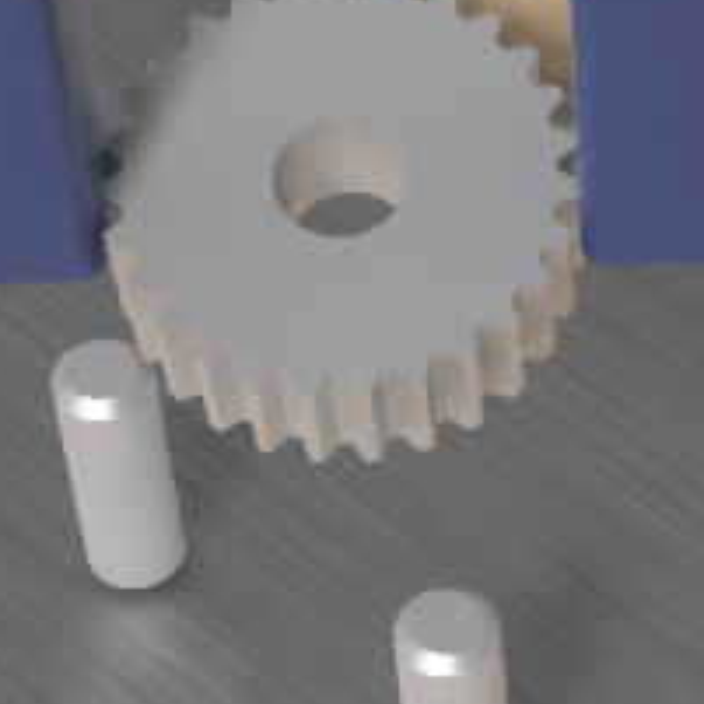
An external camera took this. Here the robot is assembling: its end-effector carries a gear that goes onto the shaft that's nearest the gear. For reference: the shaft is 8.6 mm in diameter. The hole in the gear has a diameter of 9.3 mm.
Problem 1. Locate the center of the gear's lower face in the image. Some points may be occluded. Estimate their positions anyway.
(350, 249)
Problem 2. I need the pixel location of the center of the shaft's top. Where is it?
(446, 623)
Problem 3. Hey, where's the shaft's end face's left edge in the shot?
(408, 627)
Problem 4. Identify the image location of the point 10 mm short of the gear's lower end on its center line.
(341, 186)
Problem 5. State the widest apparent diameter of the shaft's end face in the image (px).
77
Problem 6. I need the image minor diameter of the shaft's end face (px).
63
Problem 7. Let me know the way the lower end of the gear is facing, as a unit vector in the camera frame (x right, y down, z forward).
[-0.04, 0.41, 0.91]
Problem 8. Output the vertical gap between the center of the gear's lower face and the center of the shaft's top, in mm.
45.2
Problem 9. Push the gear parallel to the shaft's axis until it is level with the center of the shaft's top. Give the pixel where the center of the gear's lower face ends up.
(392, 610)
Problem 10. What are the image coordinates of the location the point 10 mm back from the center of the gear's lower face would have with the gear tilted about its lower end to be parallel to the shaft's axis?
(340, 158)
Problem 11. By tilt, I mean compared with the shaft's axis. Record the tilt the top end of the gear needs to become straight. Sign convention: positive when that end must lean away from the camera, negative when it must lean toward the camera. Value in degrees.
13°
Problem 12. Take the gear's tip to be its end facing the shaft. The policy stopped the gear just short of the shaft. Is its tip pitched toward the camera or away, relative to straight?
Its tip is pitched away from the camera.
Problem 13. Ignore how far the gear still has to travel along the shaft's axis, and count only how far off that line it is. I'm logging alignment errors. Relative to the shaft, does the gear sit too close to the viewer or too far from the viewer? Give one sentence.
It sits too far from the viewer.
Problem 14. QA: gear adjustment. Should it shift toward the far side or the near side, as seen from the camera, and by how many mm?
Near side, 1.8 mm
